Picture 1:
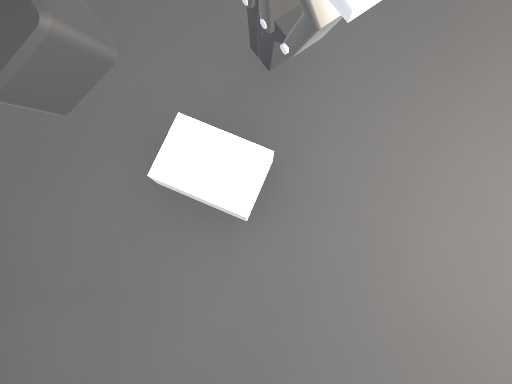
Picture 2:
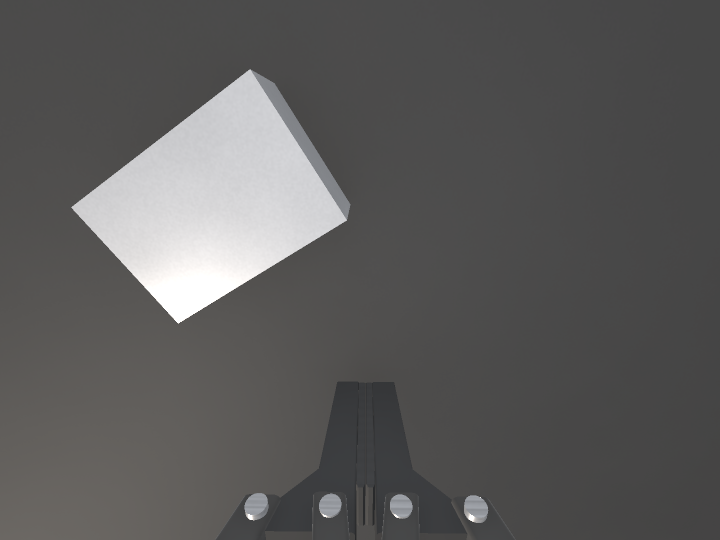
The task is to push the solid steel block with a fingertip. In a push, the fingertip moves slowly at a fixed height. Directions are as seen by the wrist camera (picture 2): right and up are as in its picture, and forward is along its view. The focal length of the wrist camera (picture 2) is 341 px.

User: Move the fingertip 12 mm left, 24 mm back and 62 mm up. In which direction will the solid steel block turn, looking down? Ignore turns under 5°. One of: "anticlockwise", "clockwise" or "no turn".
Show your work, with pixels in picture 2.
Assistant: The push goes from [365, 399] to [318, 188].
In picture 2, it goes mostly up.
The center of mass is at [225, 205].
The push's line passes right of the center of mass.
Pushing up, right of the center of mass, turns it counterclockwise.
Answer: anticlockwise

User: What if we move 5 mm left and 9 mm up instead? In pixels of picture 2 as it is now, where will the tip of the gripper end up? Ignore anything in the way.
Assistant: [348, 370]

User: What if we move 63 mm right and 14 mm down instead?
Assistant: [559, 443]

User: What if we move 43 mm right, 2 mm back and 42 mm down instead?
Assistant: [498, 532]
